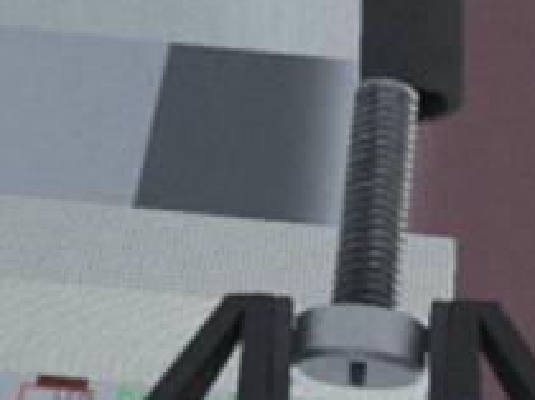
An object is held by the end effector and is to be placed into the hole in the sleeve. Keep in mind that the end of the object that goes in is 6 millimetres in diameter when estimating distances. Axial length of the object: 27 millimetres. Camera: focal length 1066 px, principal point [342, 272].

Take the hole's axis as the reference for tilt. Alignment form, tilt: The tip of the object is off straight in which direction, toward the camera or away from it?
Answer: The tip is off straight by 5° away from the camera.

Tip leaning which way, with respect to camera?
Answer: Away from the camera.

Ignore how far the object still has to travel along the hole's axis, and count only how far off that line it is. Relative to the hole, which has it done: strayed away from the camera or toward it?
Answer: toward

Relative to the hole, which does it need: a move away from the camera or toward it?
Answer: away

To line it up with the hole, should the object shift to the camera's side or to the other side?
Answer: the other side

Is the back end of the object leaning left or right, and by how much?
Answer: Left, 4°

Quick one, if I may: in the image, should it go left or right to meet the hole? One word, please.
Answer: right

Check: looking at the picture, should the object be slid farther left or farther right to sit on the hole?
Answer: Farther right

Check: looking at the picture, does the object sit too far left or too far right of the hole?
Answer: Too far left
